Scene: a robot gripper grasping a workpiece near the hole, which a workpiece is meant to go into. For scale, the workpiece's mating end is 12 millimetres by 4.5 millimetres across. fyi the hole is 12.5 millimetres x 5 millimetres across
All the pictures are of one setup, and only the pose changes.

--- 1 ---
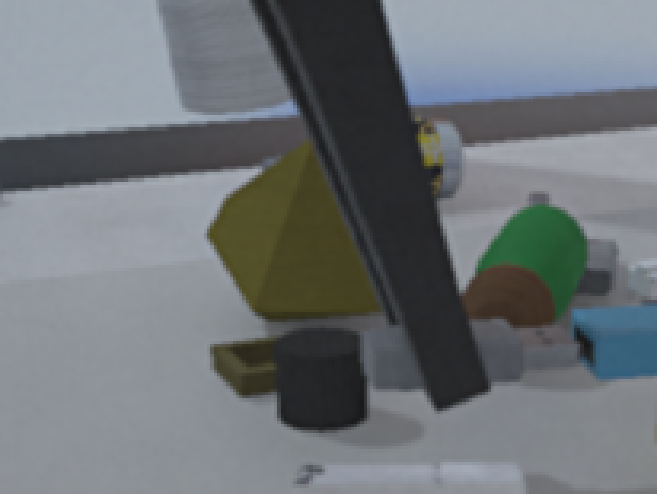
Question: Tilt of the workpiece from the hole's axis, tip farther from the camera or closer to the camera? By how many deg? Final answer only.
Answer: 0.0°
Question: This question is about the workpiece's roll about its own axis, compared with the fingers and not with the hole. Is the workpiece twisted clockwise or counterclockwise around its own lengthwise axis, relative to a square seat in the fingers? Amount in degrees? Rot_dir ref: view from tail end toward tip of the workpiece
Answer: 0.0°

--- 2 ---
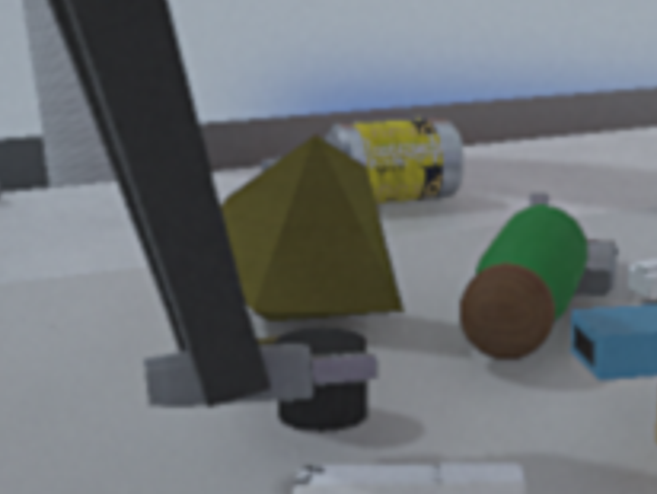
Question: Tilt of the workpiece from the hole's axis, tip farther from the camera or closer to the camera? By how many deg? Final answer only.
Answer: 0.0°
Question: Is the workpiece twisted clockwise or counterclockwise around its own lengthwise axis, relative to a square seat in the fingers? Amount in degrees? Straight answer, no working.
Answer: 0.1° counterclockwise

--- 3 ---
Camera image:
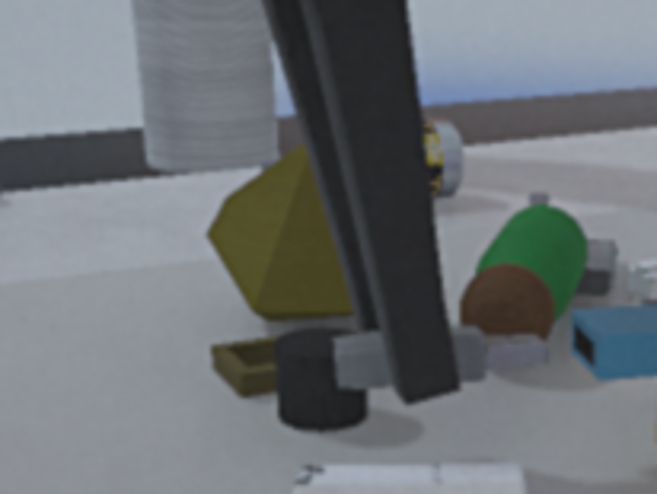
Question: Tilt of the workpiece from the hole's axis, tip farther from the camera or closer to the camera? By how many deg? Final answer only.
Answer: 7.7° closer
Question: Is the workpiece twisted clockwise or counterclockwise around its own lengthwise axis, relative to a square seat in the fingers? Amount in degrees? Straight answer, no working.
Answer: 6.4° counterclockwise

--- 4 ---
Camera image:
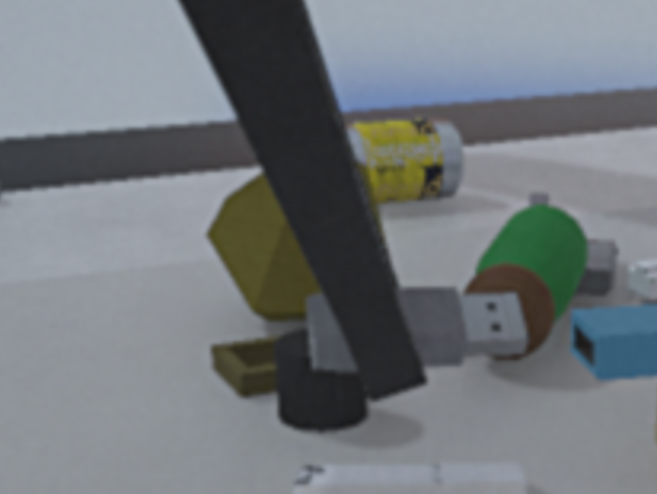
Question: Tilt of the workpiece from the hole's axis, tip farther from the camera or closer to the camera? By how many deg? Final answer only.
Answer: 3.5° closer
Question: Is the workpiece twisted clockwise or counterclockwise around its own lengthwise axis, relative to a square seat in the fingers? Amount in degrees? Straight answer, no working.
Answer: 17.2° clockwise
